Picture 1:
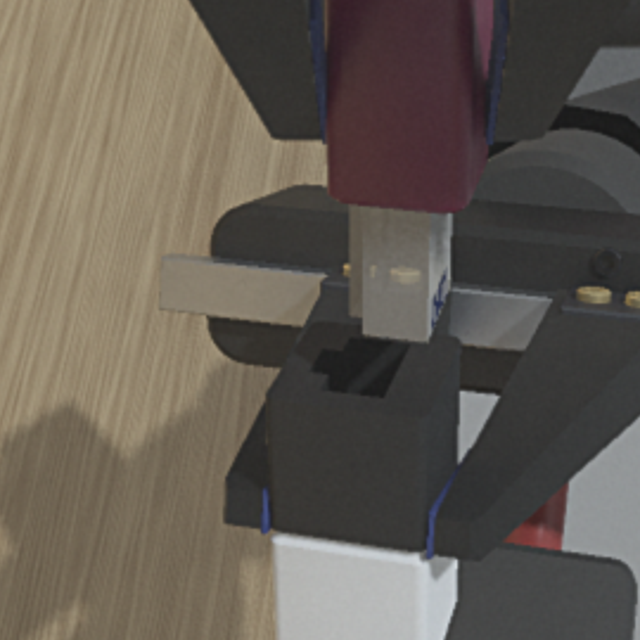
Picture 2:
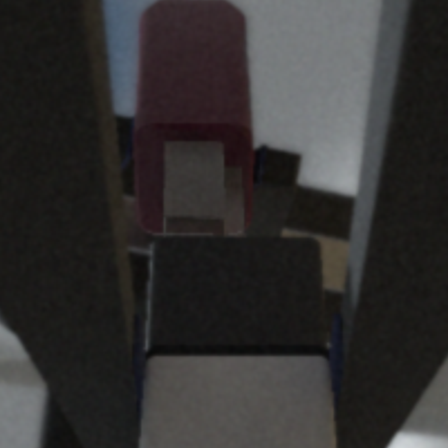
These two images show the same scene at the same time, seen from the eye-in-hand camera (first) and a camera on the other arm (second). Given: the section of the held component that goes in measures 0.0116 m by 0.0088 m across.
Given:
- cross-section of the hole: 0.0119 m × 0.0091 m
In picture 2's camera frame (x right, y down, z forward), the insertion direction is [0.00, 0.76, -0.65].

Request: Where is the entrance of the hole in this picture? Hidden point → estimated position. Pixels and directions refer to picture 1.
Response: (366, 366)

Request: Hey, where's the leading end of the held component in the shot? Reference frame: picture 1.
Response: (407, 312)

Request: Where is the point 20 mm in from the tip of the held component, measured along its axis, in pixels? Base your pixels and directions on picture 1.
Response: (410, 133)

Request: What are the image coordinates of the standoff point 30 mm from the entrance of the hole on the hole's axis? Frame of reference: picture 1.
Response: (363, 97)

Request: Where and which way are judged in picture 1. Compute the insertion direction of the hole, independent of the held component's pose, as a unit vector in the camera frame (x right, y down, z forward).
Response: [0.00, 0.93, 0.36]

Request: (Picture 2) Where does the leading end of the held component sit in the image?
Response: (194, 262)

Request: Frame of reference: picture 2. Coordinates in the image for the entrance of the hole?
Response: (235, 304)

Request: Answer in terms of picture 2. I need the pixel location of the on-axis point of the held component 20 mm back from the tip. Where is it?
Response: (193, 159)

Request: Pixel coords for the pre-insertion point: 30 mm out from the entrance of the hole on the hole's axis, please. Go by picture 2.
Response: (234, 139)

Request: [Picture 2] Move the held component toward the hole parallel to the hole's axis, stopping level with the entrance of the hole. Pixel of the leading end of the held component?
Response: (193, 303)

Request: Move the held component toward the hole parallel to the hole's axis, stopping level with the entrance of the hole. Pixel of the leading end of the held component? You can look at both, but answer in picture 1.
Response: (407, 371)

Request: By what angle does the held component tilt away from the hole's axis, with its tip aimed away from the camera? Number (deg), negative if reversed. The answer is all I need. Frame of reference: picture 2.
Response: -2

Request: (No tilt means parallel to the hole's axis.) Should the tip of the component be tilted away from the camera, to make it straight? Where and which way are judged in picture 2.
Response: Yes

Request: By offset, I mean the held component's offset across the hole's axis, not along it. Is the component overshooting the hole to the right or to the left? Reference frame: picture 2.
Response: left

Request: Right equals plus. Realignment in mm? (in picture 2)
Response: 4.5 mm

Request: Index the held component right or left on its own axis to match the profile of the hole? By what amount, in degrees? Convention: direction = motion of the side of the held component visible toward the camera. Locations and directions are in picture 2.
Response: 1 degree left

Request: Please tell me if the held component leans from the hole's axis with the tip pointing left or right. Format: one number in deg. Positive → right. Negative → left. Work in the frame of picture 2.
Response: 1
